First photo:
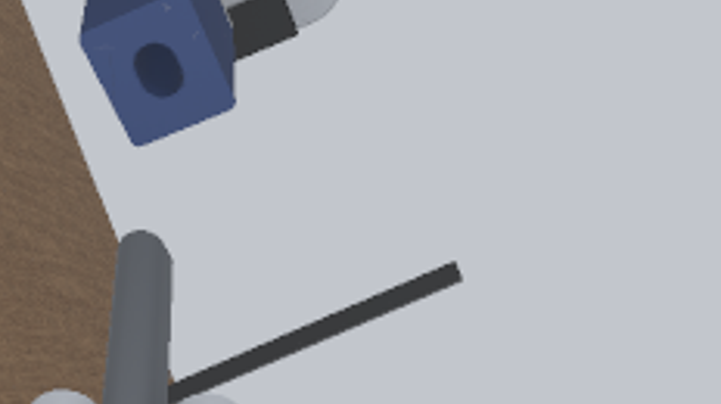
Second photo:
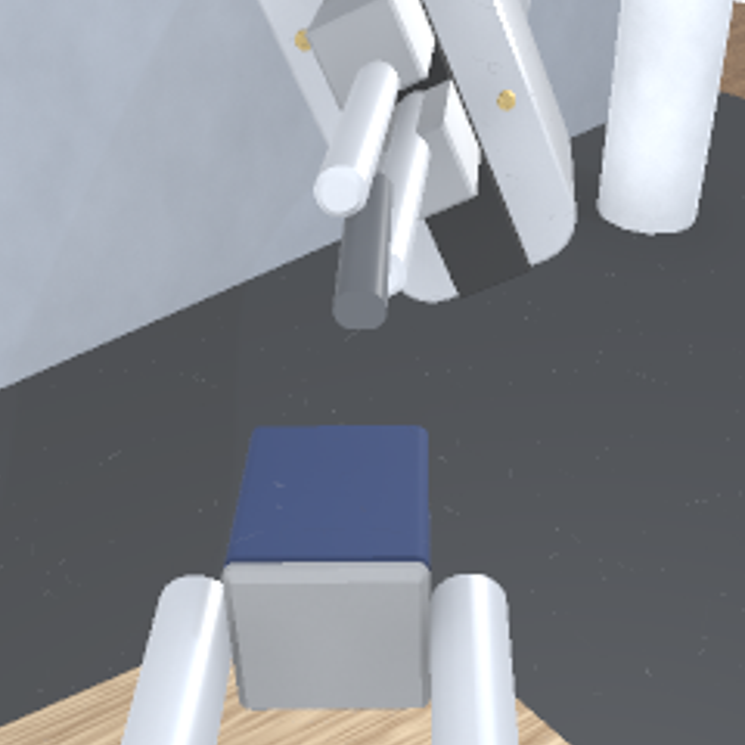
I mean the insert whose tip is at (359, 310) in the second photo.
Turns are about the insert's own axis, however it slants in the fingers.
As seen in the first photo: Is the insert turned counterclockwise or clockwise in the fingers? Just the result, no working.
counterclockwise
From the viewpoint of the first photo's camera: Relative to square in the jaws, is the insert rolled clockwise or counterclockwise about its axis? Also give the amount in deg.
counterclockwise, 24 degrees
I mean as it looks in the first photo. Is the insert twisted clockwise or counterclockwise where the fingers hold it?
counterclockwise
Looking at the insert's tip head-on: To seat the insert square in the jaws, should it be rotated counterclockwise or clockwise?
counterclockwise
